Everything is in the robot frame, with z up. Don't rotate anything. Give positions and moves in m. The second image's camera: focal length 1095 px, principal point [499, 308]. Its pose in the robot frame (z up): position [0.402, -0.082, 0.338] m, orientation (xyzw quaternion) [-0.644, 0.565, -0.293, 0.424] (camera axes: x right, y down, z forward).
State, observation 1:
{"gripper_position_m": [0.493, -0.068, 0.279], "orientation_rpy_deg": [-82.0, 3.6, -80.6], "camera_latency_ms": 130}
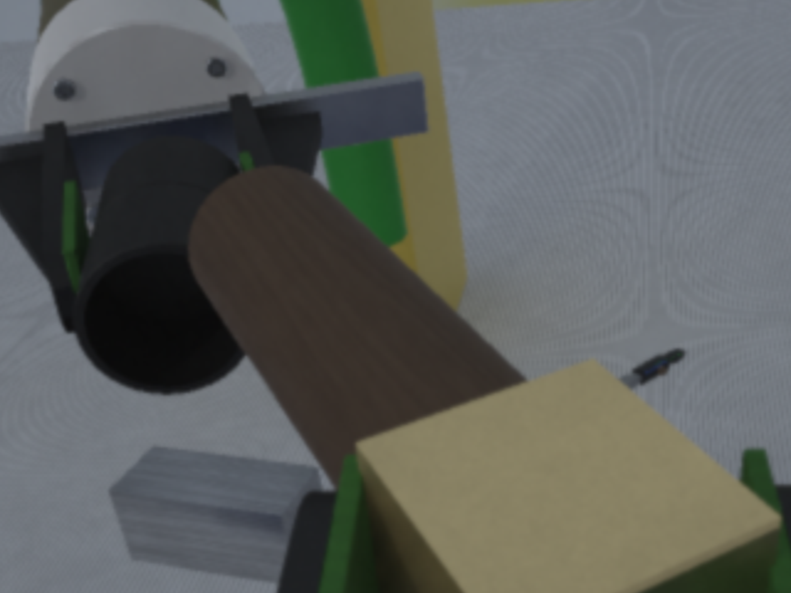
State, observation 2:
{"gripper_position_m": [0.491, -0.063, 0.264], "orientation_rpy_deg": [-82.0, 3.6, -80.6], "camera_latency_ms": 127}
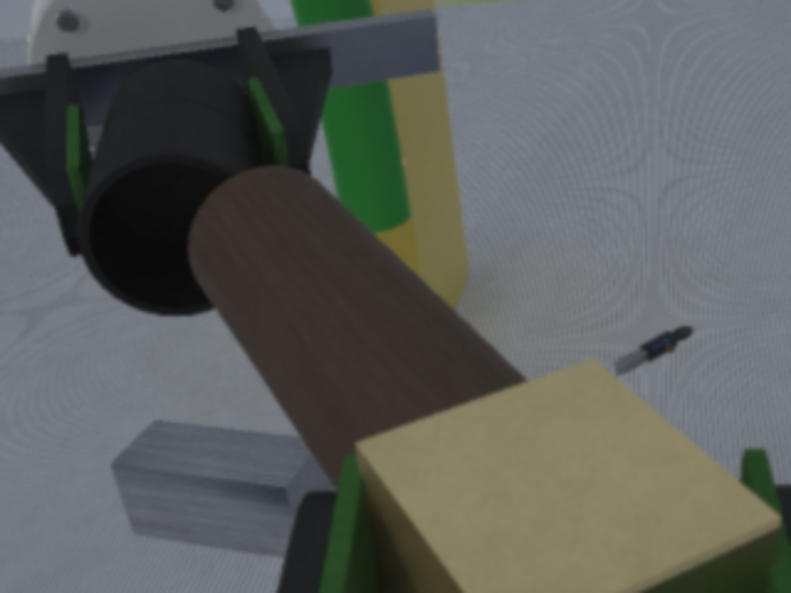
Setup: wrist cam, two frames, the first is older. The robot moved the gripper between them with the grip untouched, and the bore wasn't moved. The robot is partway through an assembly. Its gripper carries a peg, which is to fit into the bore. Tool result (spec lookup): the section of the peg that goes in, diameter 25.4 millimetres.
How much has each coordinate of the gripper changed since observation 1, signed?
[-0.002, 0.005, -0.015]
